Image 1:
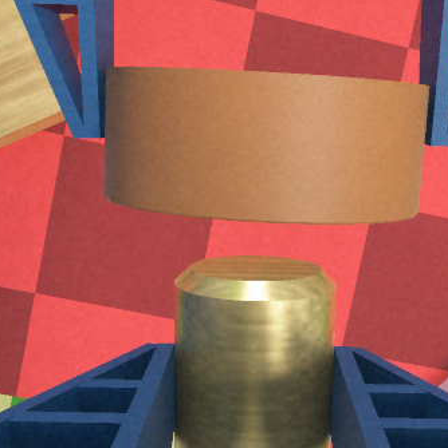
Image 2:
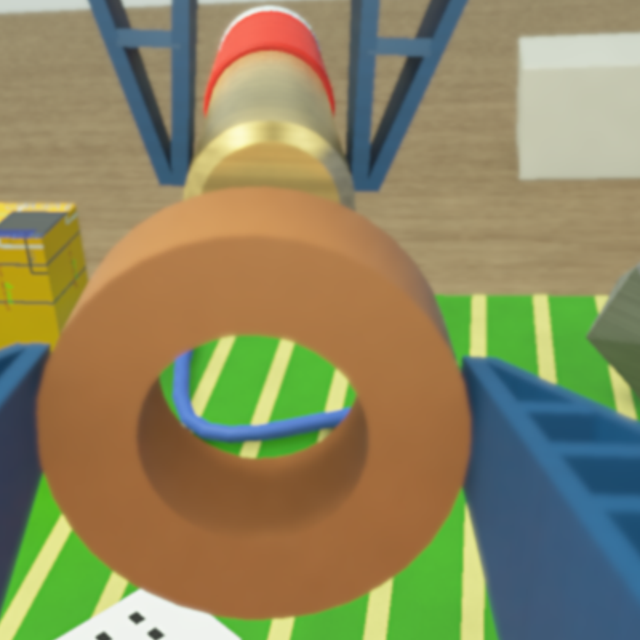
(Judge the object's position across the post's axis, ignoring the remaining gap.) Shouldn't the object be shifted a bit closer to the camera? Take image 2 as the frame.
Yes

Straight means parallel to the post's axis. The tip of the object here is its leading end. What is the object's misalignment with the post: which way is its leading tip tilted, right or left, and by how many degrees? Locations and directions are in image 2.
Right, 2 degrees

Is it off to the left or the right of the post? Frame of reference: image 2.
left
